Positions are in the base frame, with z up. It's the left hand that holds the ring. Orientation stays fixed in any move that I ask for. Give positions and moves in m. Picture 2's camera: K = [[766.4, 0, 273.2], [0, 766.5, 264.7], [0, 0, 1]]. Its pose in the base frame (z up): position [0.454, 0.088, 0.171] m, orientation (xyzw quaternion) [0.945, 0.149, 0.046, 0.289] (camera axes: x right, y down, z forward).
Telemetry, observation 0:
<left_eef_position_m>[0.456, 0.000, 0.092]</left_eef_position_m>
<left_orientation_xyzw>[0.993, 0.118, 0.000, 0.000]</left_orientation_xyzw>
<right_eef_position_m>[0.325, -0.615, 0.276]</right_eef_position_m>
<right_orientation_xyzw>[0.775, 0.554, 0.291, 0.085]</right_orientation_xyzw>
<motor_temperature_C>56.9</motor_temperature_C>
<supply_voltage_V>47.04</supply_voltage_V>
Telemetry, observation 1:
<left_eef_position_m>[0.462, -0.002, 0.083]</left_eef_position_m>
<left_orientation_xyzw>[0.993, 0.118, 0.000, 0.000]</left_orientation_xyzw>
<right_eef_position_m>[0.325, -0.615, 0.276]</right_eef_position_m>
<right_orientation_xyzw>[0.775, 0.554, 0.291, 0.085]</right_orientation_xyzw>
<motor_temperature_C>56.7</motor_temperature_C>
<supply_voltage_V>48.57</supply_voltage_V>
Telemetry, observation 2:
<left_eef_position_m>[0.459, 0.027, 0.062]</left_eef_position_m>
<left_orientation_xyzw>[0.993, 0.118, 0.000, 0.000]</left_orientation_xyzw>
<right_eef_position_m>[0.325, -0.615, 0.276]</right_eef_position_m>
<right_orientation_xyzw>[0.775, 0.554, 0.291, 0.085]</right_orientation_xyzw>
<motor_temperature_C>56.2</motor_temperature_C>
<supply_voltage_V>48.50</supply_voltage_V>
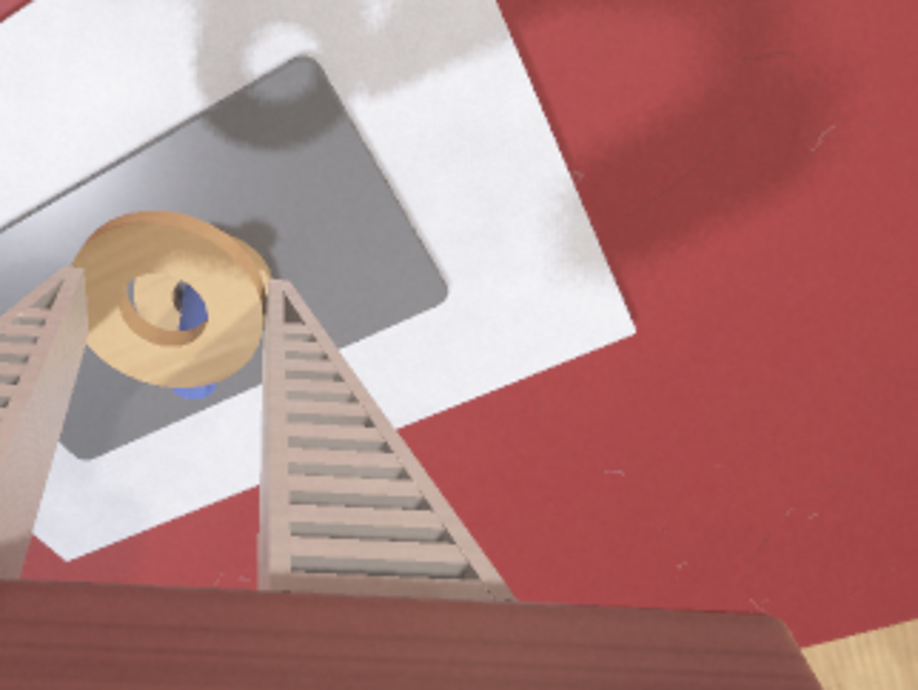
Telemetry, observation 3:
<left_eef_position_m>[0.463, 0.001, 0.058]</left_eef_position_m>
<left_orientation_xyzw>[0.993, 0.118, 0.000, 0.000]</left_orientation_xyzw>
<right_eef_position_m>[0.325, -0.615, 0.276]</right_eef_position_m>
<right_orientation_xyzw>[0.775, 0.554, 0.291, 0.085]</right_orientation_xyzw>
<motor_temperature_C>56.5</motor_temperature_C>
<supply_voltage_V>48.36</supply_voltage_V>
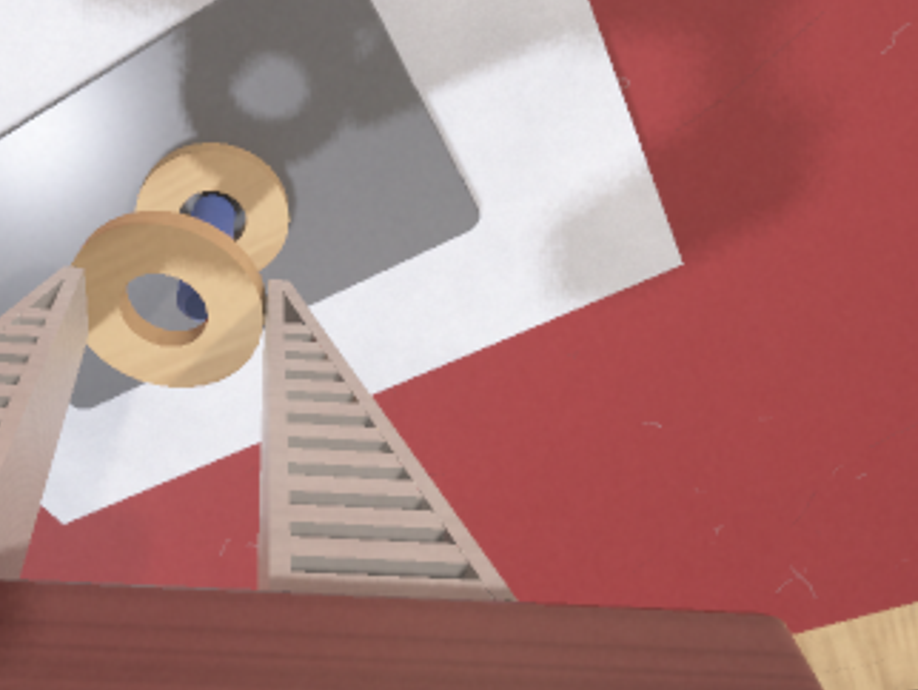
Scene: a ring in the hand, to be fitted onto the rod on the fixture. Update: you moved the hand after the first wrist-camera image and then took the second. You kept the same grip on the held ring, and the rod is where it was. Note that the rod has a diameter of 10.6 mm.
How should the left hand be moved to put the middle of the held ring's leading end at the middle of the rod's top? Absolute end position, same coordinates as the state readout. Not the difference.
[0.470, -0.006, 0.049]
